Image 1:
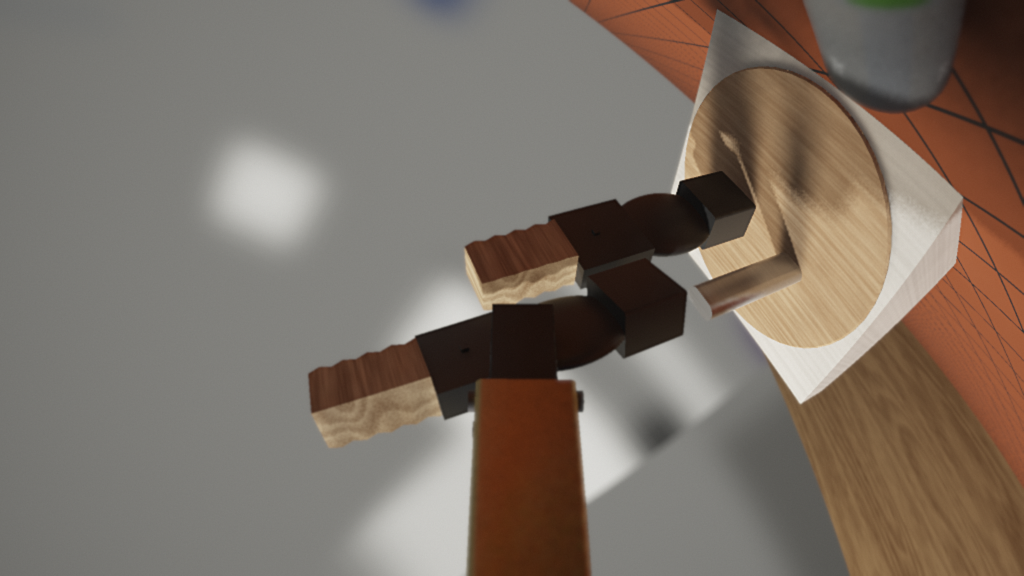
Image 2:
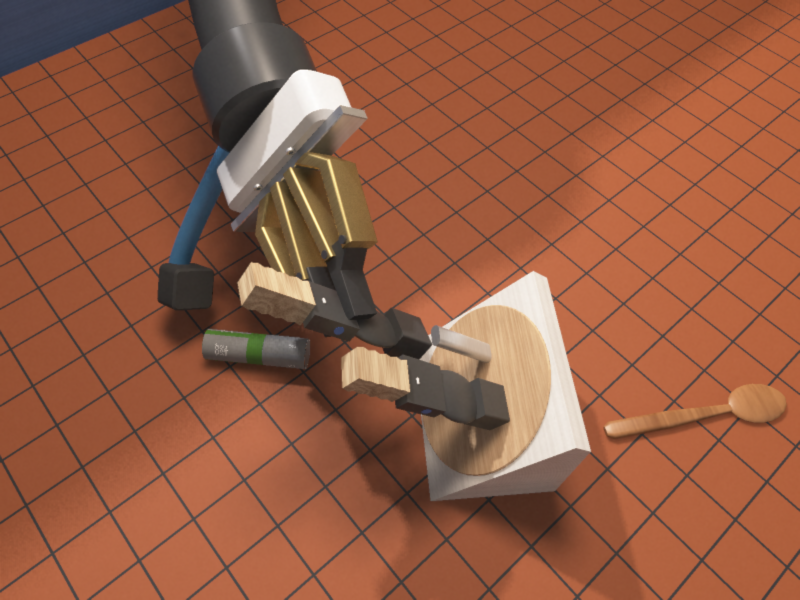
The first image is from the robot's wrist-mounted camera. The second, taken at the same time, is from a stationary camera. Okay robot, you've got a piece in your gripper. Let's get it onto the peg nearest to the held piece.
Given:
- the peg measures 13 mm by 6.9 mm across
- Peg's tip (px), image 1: (699, 303)
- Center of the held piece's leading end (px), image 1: (664, 295)
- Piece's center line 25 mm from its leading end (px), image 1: (594, 320)
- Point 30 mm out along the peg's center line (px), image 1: (620, 333)
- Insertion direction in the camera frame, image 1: [0.93, -0.28, 0.24]
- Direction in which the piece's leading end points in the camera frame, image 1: [0.93, -0.28, 0.24]
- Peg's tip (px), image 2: (435, 335)
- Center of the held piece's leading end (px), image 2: (417, 340)
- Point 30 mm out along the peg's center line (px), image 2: (395, 321)
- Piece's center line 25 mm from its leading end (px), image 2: (383, 329)
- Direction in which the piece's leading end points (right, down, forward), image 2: [0.76, 0.29, 0.59]
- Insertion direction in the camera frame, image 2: [0.76, 0.29, 0.59]
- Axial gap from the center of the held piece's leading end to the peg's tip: 11.8 mm
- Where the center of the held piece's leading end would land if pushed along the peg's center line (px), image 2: (432, 345)
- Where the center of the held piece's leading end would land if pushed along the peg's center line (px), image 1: (693, 285)
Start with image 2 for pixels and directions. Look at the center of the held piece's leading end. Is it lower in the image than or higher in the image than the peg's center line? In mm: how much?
6.1 mm lower
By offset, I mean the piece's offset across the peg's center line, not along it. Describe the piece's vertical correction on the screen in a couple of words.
Move it up
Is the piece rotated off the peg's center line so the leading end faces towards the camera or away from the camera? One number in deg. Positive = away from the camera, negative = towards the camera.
0
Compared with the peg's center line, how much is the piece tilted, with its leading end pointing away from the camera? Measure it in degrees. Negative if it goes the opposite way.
0
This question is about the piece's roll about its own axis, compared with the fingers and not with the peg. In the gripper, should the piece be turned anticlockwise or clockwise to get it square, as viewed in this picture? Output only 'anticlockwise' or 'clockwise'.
clockwise
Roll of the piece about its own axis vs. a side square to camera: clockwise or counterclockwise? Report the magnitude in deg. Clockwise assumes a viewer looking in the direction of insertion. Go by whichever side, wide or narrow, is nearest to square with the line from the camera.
34° clockwise
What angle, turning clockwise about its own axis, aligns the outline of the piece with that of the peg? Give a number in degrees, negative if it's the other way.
19
